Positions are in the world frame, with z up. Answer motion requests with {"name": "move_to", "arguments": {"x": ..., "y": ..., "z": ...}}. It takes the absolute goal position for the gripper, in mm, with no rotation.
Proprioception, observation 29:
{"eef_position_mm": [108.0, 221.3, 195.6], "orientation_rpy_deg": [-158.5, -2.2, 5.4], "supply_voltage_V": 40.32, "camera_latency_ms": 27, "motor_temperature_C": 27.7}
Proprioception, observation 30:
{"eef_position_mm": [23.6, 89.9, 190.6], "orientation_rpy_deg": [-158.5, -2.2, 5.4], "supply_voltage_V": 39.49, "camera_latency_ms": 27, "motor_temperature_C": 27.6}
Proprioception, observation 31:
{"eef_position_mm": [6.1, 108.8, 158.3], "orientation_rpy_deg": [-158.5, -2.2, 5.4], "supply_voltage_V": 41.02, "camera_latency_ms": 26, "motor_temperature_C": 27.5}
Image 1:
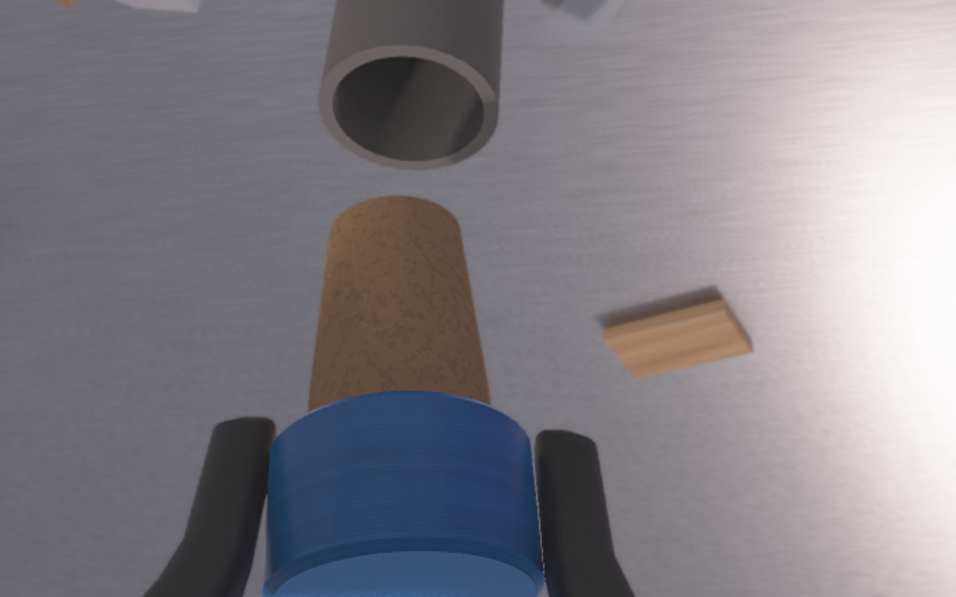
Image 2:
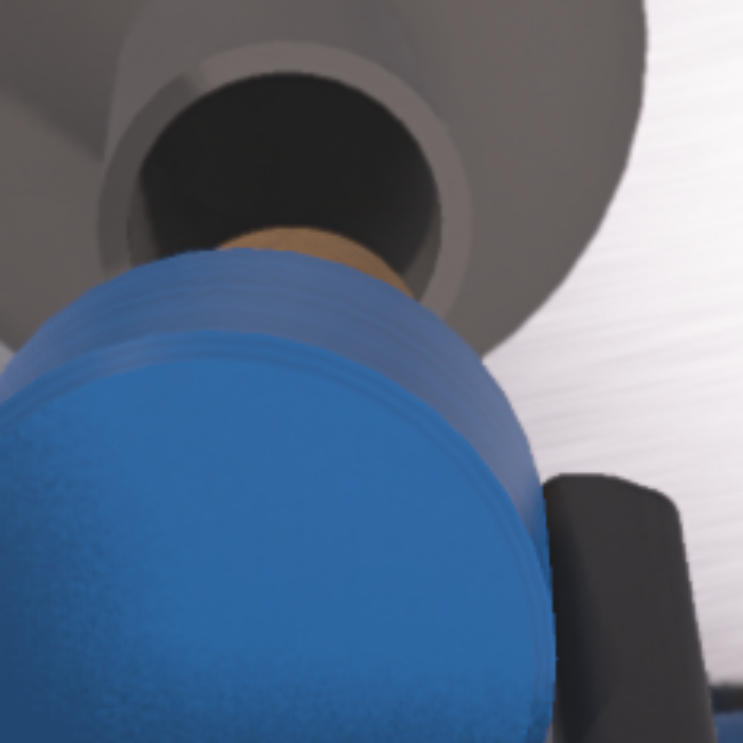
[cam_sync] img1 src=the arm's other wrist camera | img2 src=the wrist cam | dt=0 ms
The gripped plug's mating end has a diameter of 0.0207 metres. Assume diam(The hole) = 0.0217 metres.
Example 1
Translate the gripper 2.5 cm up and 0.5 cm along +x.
{"name": "move_to", "arguments": {"x": 11.1, "y": 108.8, "z": 183.3}}
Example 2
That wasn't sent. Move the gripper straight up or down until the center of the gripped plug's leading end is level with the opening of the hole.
{"name": "move_to", "arguments": {"x": 6.1, "y": 108.8, "z": 134.1}}
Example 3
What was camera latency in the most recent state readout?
26 ms
